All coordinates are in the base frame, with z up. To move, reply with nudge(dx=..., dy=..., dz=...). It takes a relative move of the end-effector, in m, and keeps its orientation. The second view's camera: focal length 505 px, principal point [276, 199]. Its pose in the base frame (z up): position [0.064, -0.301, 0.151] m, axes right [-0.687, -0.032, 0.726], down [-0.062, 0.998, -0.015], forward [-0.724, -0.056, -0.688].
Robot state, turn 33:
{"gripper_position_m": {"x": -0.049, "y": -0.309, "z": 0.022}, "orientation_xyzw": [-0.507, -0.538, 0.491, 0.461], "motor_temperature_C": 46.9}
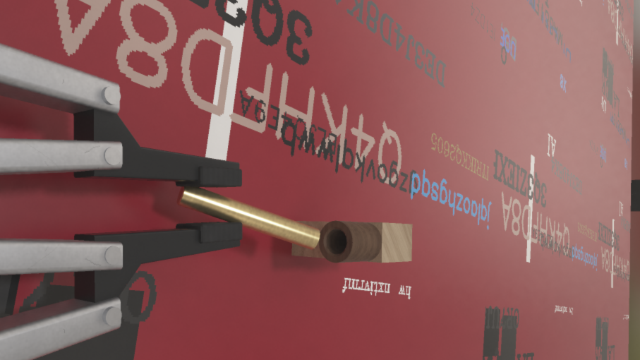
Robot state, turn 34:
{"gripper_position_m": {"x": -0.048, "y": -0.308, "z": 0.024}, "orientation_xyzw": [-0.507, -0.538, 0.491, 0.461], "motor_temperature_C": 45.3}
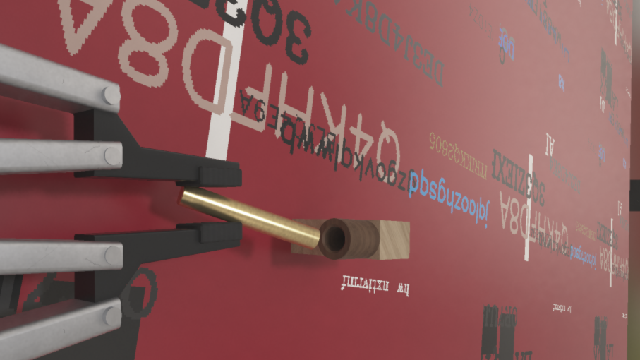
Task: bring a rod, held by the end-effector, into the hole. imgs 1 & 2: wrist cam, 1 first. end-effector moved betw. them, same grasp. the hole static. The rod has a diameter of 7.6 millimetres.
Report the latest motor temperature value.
45.3 C
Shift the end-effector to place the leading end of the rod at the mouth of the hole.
nudge(dx=-0.012, dy=0.000, dz=-0.001)
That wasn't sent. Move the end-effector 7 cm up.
nudge(dx=0.000, dy=0.000, dz=0.070)
